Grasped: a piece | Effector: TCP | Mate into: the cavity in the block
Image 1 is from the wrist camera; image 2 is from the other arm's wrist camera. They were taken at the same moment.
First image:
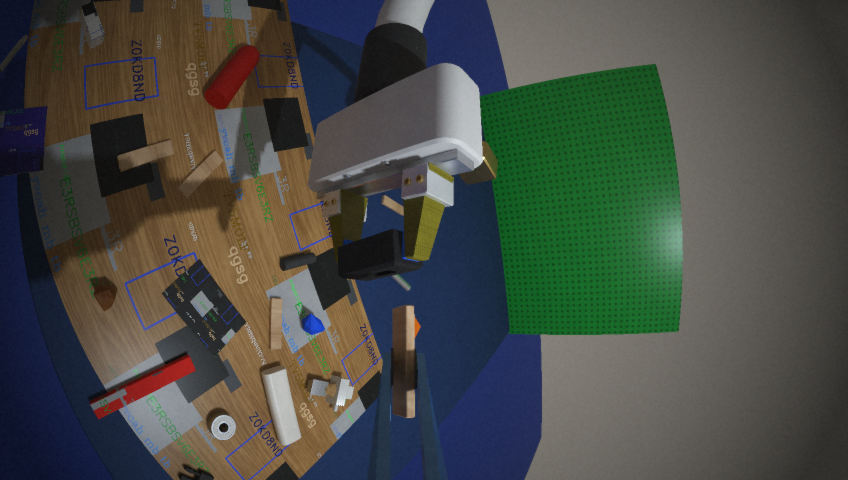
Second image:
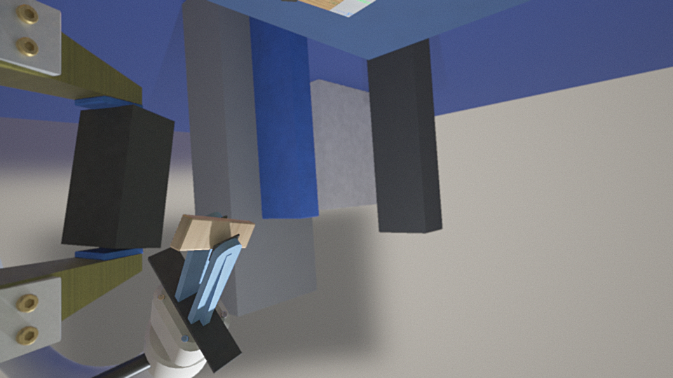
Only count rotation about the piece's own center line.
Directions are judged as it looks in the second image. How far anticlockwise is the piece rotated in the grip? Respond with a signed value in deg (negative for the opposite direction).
29.3
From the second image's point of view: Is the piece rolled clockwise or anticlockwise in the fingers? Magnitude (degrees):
Anticlockwise, 29.3°
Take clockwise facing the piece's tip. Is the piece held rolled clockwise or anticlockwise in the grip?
Anticlockwise
